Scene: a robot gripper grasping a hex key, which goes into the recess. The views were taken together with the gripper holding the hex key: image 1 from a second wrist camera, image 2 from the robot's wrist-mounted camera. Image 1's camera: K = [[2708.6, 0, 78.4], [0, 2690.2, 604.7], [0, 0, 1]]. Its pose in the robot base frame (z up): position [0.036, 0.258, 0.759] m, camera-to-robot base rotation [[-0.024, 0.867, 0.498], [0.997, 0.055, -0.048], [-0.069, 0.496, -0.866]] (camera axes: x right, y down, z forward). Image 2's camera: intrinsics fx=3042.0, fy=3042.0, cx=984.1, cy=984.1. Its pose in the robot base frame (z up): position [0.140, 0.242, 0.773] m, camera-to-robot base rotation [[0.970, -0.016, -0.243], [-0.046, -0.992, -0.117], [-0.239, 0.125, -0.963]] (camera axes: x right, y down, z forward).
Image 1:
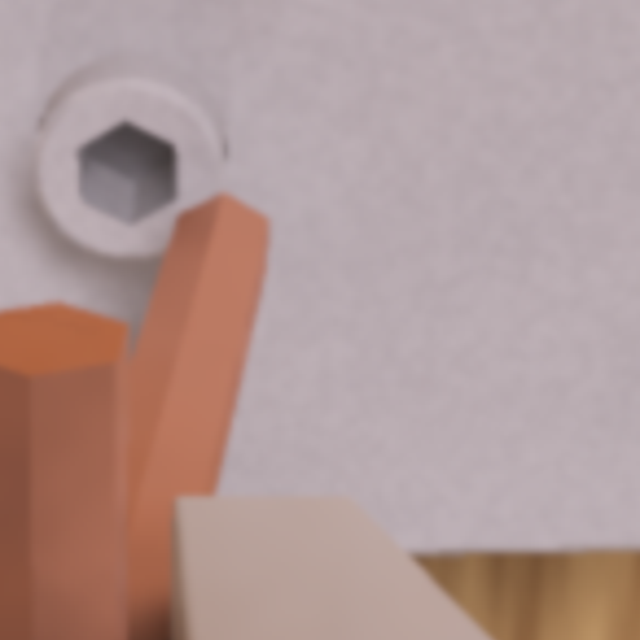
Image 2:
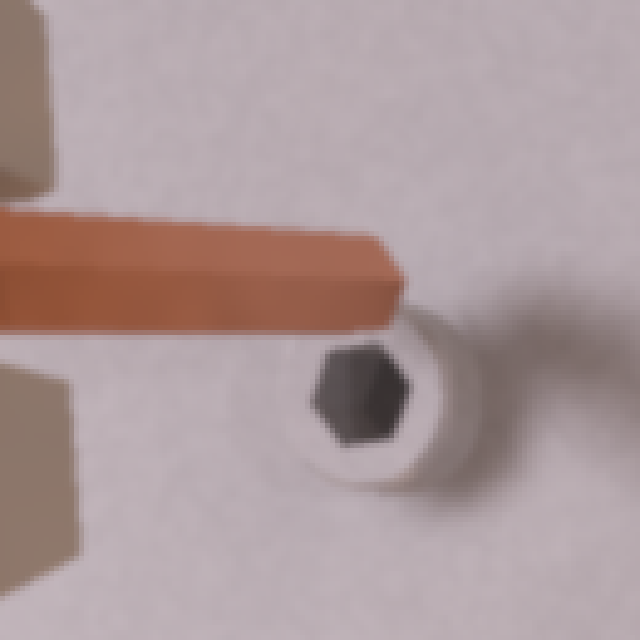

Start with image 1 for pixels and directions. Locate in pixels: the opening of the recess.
(127, 173)

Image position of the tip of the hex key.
(223, 238)

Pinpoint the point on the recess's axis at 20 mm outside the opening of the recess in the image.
(100, 357)

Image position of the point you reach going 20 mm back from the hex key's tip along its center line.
(170, 435)

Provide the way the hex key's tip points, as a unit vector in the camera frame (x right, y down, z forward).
[0.15, -0.50, 0.86]

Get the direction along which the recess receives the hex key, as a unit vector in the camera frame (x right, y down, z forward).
[0.07, -0.50, 0.87]

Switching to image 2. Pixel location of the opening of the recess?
(360, 394)

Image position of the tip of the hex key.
(361, 285)

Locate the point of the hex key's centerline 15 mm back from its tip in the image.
(200, 279)

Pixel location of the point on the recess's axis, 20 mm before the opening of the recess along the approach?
(138, 363)

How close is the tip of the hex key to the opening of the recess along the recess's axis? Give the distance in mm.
2.9 mm

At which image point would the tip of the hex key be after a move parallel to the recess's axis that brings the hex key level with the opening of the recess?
(389, 291)

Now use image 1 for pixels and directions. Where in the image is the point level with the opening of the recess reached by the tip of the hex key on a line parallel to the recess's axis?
(225, 214)

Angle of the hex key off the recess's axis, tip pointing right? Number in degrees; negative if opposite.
5

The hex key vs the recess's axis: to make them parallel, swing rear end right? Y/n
Yes

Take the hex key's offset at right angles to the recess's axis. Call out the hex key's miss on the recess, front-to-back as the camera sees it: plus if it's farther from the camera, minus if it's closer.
+1.5 mm

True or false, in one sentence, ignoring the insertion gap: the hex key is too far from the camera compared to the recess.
True, it is too far from the camera.
